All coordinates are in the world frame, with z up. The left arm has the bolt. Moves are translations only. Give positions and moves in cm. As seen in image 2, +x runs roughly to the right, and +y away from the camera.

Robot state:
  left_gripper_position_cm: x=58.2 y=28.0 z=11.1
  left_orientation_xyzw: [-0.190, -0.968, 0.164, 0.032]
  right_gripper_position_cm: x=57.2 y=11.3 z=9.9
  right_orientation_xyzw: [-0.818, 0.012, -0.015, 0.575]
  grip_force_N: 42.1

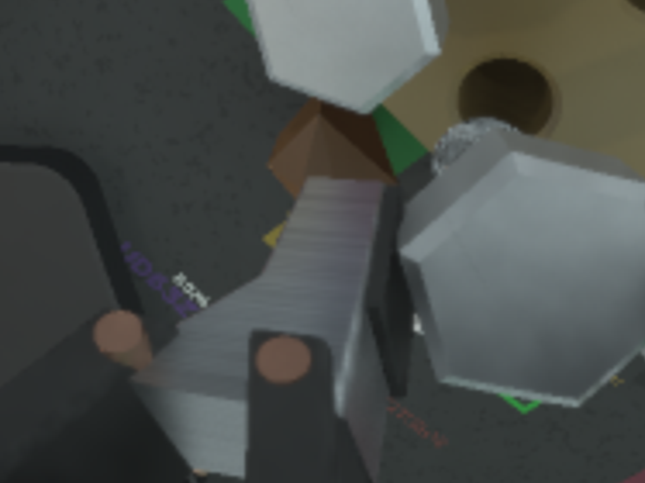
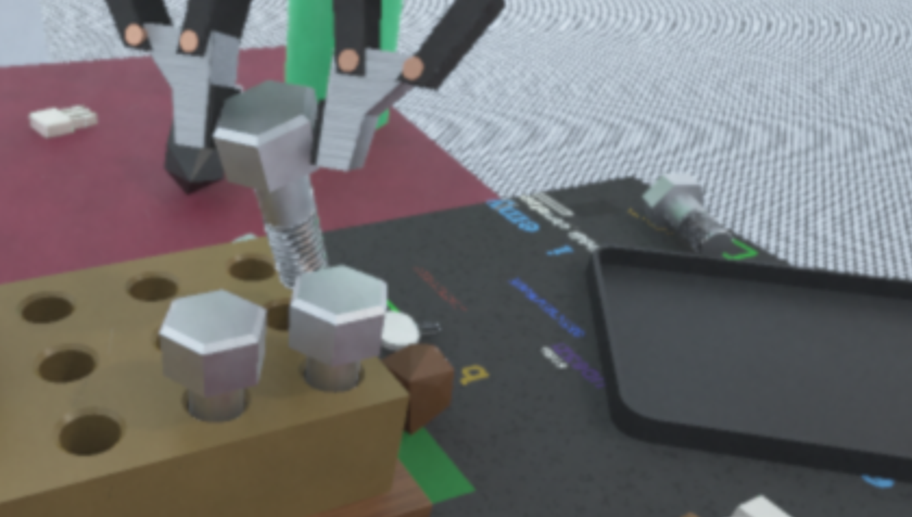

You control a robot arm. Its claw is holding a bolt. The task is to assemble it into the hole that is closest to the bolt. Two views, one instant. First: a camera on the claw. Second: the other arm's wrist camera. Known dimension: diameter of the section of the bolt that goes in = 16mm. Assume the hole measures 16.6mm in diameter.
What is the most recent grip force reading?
42.1 N
